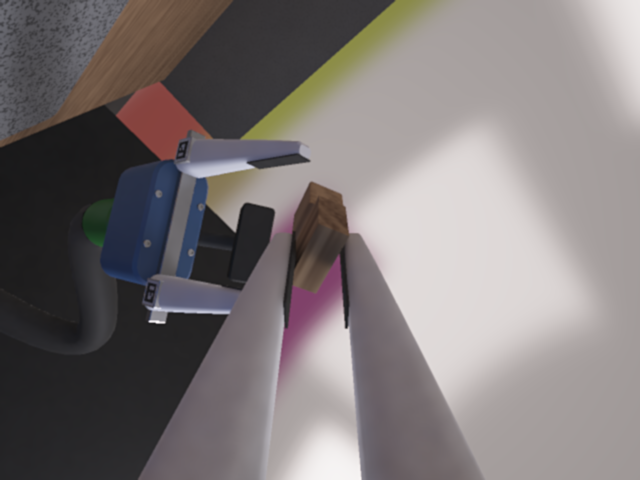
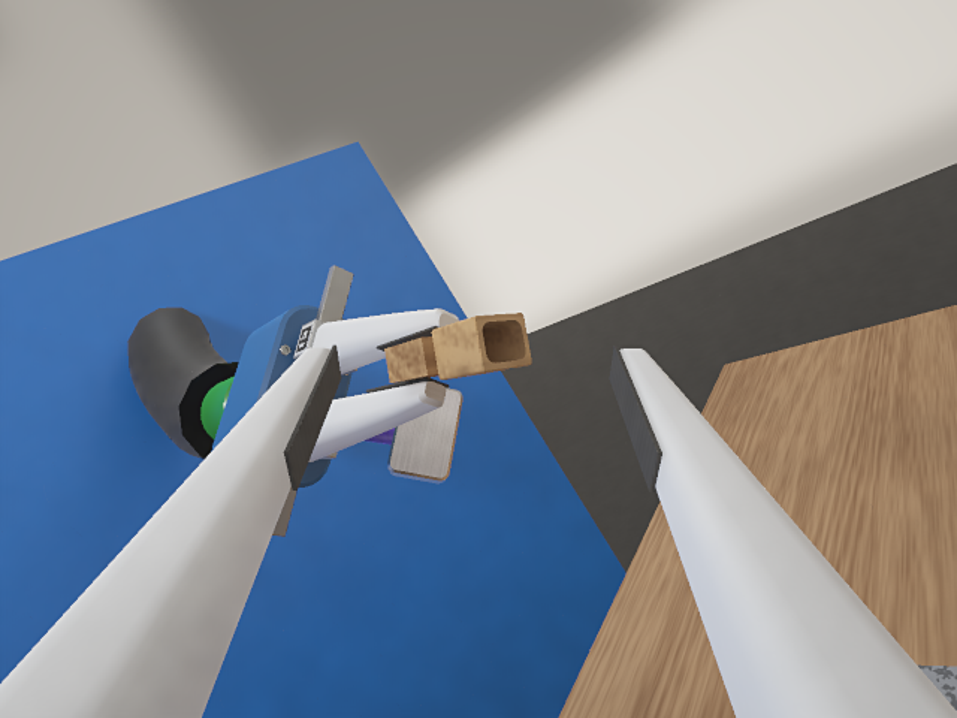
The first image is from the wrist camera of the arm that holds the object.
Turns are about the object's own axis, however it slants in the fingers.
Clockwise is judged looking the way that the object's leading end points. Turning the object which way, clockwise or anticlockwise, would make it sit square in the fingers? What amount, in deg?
anticlockwise, 25 deg
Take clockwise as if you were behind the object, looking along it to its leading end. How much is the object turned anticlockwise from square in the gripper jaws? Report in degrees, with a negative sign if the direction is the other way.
-25
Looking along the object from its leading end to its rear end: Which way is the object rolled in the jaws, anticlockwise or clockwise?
anticlockwise
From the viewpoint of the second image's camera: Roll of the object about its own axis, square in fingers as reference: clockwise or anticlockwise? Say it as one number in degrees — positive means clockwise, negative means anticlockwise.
-25
